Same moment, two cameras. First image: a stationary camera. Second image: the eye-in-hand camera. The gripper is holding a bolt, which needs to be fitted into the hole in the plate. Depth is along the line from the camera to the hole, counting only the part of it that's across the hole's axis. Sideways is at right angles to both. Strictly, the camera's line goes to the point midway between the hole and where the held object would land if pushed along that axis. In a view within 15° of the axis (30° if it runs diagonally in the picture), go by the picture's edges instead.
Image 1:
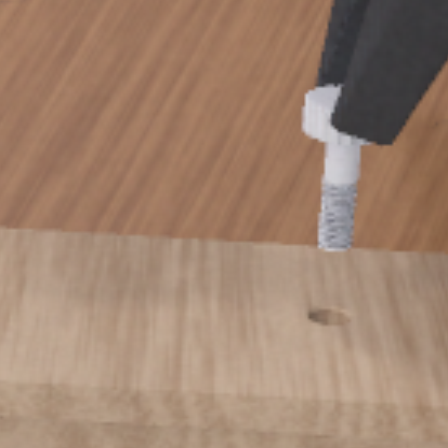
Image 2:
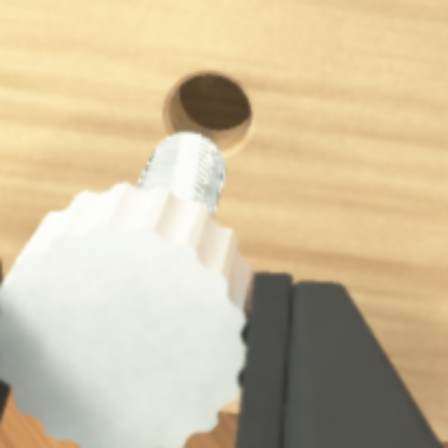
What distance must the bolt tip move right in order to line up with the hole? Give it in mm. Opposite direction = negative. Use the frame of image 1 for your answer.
0.3

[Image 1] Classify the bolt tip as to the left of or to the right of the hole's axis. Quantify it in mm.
left, 0.3 mm

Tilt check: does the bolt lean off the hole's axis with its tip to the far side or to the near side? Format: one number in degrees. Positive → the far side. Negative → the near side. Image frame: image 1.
0

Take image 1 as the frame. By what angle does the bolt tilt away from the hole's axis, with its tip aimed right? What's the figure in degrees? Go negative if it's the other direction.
0

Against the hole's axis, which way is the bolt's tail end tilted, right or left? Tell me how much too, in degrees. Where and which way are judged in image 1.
0 deg
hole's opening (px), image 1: (329, 315)
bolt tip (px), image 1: (334, 245)
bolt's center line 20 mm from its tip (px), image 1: (344, 136)
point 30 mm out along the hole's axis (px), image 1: (344, 155)
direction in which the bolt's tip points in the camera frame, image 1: [-0.06, 0.95, 0.32]
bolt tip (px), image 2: (188, 168)
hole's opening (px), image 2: (209, 115)
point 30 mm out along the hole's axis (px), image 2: (149, 269)
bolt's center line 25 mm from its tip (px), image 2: (125, 328)
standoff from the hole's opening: 13.3 mm
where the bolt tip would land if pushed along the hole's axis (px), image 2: (210, 112)
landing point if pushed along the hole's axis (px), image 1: (327, 315)
